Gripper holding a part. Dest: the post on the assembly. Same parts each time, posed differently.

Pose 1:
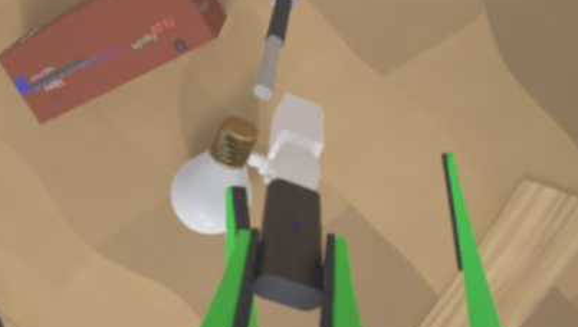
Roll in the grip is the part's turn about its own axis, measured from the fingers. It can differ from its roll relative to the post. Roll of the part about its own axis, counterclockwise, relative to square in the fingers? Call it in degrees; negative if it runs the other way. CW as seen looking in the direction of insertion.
-20

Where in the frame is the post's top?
(262,92)

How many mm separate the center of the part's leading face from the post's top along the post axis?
4.9 mm

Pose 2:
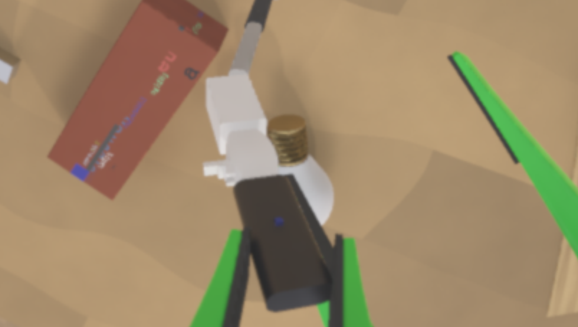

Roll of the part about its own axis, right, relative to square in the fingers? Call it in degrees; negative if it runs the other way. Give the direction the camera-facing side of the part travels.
2

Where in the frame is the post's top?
(237,75)

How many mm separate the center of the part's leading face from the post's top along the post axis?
10.3 mm

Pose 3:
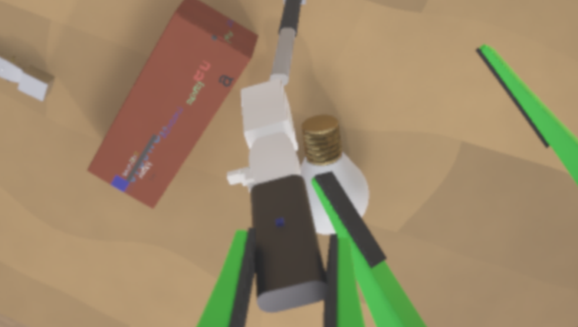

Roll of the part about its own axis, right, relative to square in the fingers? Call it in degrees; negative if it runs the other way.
-17

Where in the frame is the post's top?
(279,79)

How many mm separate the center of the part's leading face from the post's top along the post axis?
15.5 mm

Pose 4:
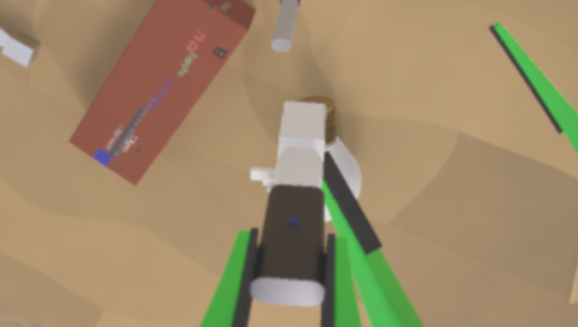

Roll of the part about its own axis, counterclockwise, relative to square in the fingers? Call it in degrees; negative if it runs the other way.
0

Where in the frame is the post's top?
(281,45)

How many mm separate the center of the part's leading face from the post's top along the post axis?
7.3 mm

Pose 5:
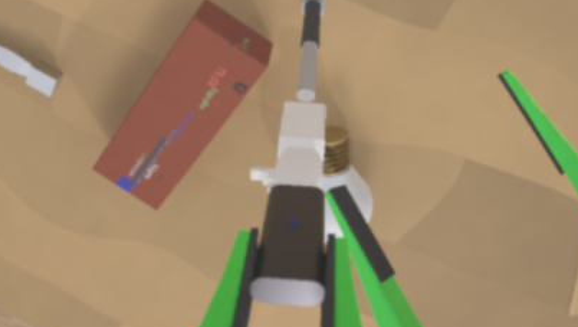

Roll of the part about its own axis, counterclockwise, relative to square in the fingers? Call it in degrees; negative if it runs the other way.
0

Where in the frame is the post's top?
(305,95)

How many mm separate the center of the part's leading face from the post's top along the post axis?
13.9 mm

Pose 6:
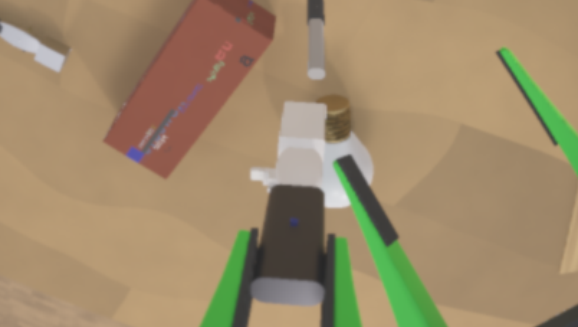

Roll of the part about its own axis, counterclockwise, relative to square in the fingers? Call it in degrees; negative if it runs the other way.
0

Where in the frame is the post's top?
(316,73)

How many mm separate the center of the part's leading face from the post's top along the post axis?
26.2 mm

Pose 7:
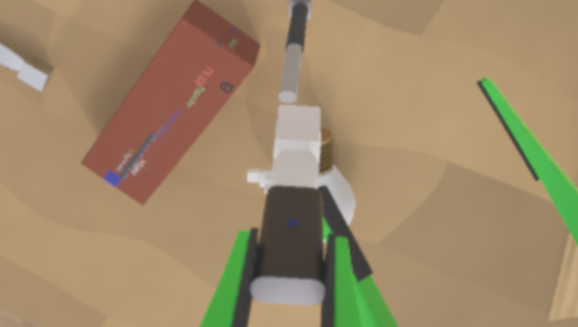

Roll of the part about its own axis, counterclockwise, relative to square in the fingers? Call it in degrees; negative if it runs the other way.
0

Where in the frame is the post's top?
(287,97)

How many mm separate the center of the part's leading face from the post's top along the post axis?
17.9 mm

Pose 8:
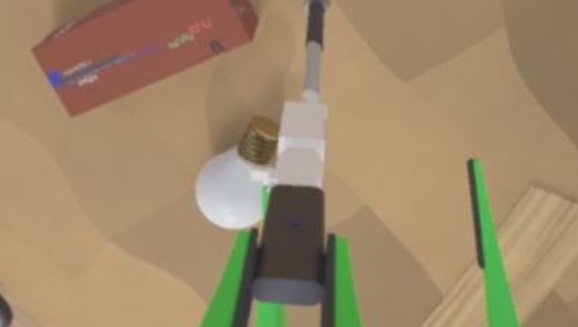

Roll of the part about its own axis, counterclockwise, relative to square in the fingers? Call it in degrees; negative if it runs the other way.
0

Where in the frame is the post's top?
(311,96)

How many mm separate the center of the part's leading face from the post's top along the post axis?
15.1 mm
